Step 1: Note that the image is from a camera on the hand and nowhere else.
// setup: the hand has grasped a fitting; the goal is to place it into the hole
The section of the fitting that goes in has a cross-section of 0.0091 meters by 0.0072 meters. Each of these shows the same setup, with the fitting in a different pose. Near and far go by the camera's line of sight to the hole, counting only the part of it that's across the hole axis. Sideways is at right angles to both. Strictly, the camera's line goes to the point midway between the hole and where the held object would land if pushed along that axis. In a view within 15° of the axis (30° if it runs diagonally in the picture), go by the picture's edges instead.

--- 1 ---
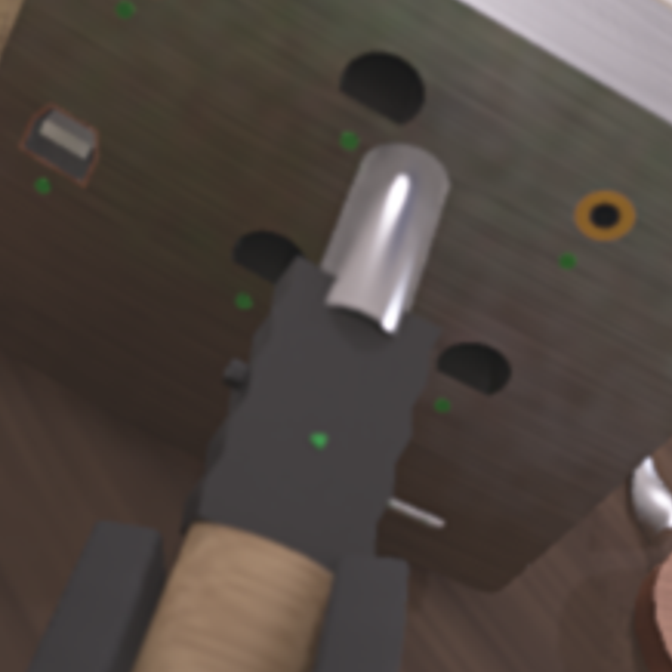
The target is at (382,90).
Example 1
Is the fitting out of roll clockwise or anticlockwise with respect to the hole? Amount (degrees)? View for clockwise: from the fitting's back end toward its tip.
0 deg
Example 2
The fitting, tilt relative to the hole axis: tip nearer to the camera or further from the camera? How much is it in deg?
Nearer, 16 deg

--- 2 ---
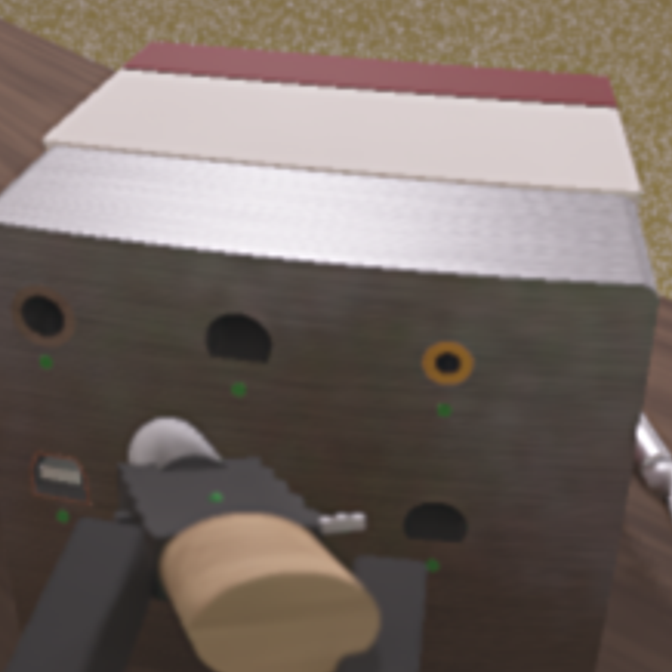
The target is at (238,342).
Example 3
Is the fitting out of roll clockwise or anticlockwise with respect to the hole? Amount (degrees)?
Anticlockwise, 1 deg
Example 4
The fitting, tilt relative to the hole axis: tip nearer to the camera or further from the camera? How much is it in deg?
Further, 31 deg

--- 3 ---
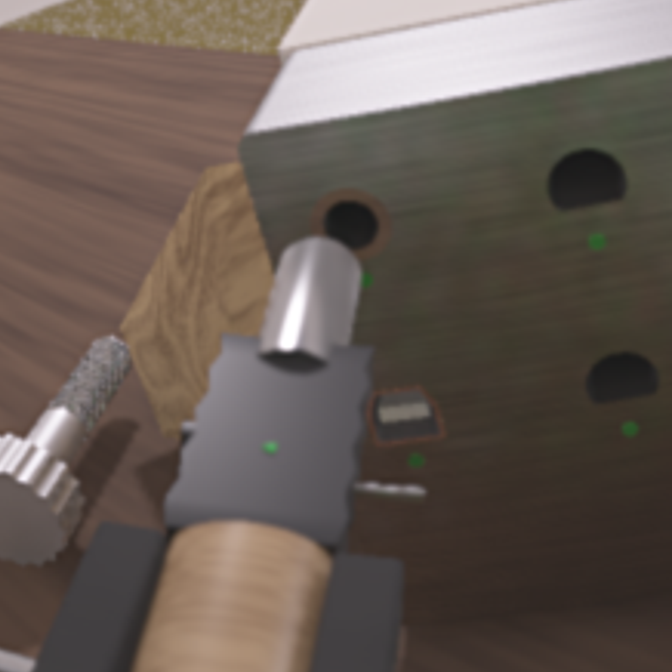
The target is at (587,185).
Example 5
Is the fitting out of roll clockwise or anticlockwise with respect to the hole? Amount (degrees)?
Clockwise, 15 deg
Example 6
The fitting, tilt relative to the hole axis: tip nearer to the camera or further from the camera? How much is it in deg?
Nearer, 4 deg
